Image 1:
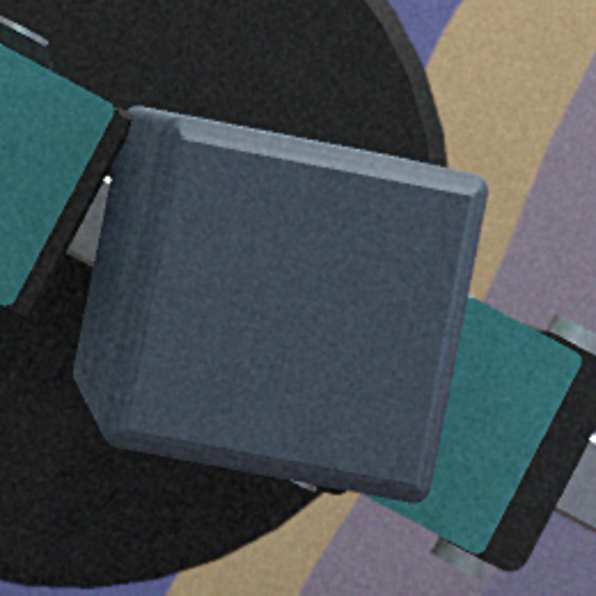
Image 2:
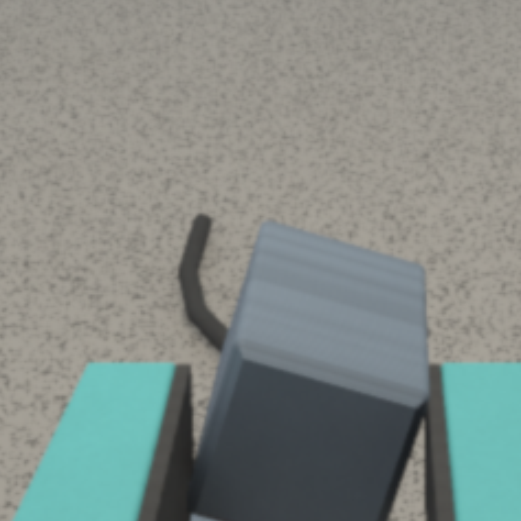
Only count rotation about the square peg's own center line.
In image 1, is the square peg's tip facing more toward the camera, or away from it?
Toward

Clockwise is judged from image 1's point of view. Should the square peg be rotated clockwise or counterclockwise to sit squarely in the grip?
Clockwise
